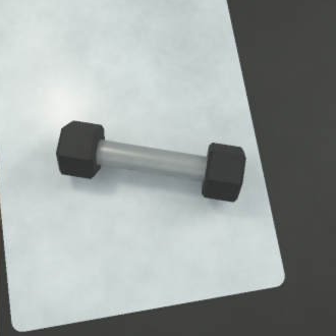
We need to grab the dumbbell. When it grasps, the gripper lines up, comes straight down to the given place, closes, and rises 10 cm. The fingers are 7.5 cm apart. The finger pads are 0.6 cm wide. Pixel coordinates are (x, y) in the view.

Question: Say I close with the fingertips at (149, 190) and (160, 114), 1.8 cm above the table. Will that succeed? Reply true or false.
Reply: true
